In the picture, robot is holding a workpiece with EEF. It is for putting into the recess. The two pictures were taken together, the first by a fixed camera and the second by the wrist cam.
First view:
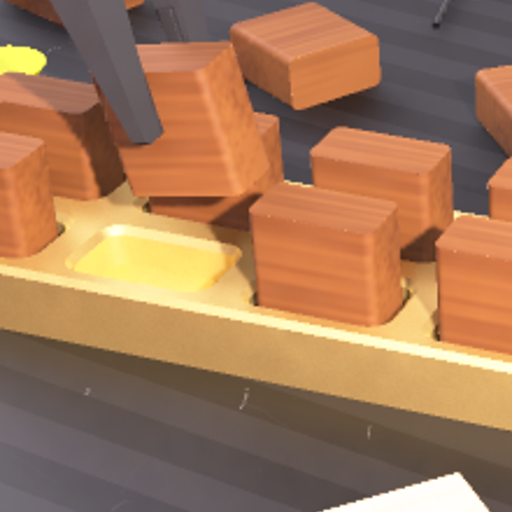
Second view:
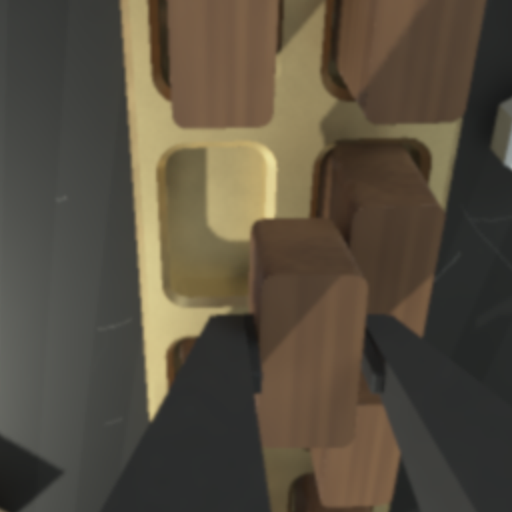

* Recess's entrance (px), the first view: (154, 257)
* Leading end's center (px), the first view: (201, 180)
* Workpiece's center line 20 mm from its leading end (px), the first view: (179, 114)
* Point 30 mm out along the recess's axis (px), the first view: (141, 159)
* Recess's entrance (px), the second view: (216, 230)
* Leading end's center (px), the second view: (290, 294)
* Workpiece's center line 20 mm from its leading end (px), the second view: (300, 330)
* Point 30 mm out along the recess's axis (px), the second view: (223, 298)
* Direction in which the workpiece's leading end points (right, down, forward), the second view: [0.00, -0.42, 0.91]
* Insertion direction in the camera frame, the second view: [-0.04, -0.59, 0.81]
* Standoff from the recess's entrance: 17.4 mm
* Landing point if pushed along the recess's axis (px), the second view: (281, 256)
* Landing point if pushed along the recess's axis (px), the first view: (208, 235)

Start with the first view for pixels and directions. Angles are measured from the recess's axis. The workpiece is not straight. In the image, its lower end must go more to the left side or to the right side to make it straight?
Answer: left

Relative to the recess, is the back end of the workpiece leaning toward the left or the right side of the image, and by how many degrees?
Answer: Toward the left side, 11 degrees

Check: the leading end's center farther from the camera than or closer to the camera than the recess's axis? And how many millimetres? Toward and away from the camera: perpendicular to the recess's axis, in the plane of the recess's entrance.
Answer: 9.4 mm farther

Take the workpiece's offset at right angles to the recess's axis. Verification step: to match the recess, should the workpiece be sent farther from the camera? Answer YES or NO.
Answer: NO

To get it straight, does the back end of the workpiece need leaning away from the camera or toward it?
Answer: Toward the camera

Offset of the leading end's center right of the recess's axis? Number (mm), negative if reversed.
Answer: 14.9

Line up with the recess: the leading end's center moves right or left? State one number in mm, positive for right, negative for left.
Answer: -14.9
